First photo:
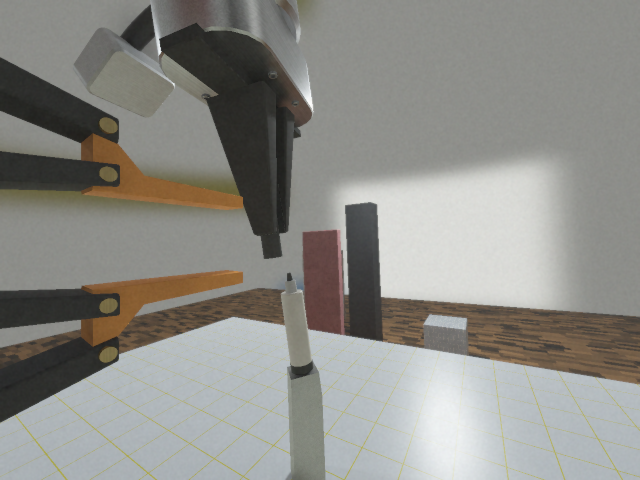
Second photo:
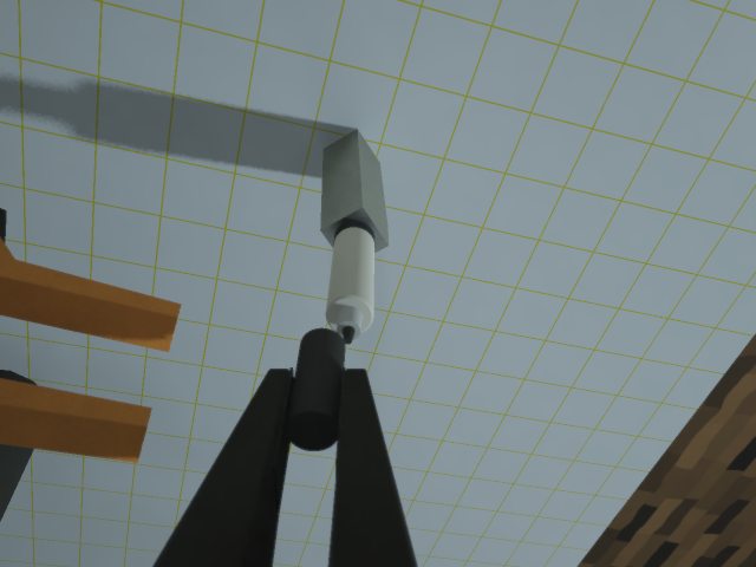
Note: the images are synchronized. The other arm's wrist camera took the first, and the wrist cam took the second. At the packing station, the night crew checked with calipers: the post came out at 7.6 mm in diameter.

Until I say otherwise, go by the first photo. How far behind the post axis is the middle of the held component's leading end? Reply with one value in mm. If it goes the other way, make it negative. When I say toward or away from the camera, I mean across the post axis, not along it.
-2.6
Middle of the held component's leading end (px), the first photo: (273, 257)
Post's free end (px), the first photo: (288, 272)
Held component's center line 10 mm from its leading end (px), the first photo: (271, 242)
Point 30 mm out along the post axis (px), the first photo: (282, 227)
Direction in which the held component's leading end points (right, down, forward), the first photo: [0.14, 0.99, 0.01]
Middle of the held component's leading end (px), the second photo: (322, 346)
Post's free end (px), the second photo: (347, 341)
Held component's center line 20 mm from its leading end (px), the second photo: (316, 396)
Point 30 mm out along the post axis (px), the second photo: (343, 413)
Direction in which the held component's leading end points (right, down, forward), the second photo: [0.00, -0.51, 0.86]
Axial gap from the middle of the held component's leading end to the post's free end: 11.5 mm
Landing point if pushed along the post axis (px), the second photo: (325, 321)
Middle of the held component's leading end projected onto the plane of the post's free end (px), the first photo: (275, 275)
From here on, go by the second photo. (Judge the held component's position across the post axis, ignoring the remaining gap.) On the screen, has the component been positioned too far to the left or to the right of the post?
It has been positioned too far to the left.
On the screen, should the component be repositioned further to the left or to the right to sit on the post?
It should be repositioned further to the right.
